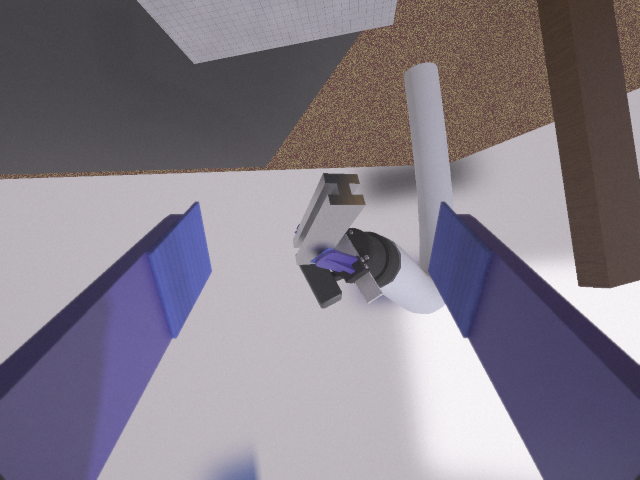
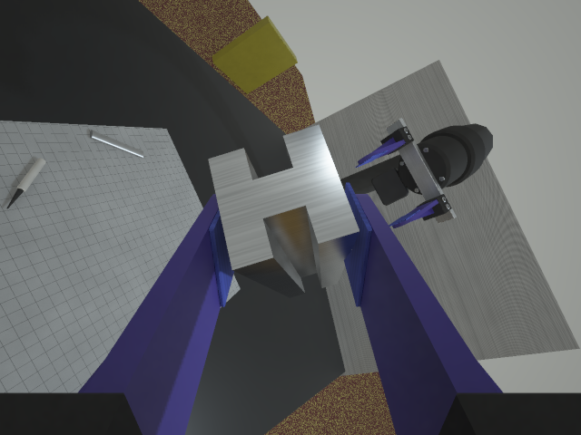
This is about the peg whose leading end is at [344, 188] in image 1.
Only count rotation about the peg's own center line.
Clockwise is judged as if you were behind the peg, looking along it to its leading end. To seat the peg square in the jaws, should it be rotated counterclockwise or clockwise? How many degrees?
Clockwise, 16 degrees
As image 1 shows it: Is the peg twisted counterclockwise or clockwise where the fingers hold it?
Clockwise
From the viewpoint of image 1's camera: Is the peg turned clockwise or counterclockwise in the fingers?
Clockwise
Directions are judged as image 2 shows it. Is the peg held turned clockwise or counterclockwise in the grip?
Counterclockwise
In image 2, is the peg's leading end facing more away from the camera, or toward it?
Away
